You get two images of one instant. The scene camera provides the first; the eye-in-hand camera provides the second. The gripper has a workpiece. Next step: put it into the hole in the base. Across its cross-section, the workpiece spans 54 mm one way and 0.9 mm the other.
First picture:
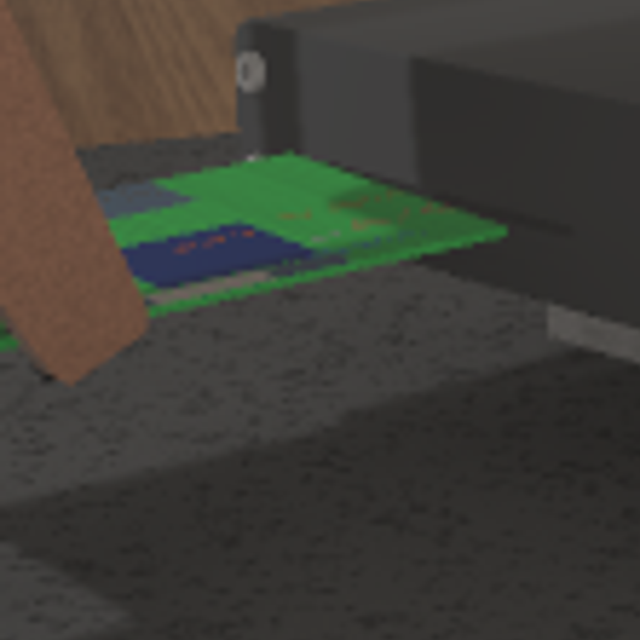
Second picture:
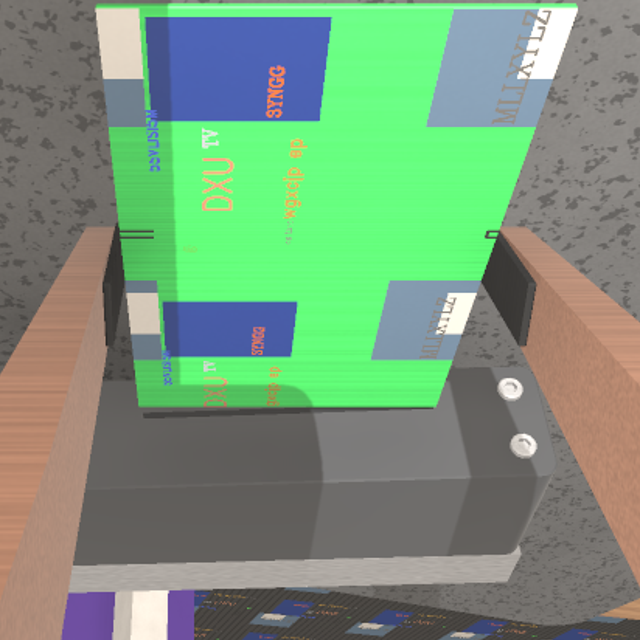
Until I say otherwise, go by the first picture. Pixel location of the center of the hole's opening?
(441, 198)

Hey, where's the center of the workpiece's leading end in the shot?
(395, 192)

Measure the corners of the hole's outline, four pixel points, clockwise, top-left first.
(324, 161), (567, 225), (568, 238), (324, 173)

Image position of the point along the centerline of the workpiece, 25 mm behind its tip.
(152, 244)

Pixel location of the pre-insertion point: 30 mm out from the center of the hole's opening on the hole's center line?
(159, 256)

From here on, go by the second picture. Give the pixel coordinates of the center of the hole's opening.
(286, 410)

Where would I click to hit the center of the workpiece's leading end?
(287, 405)

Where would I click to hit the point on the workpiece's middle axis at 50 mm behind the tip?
(310, 220)

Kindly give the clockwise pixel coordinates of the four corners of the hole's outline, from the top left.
(148, 412), (427, 402), (428, 408), (147, 418)

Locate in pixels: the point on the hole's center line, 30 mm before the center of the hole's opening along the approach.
(286, 319)

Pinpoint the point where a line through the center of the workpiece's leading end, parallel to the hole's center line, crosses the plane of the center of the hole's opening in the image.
(287, 418)

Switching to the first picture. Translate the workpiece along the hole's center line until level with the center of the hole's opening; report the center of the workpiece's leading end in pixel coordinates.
(440, 183)

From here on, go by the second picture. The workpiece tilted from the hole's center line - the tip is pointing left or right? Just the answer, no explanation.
Left

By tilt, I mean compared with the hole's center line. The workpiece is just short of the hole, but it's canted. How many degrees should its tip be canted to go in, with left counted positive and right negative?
-4°

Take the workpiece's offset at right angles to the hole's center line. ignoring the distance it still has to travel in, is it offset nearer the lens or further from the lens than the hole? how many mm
nearer the lens, 1.6 mm

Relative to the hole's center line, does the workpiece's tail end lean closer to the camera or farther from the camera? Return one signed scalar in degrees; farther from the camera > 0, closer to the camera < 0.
2
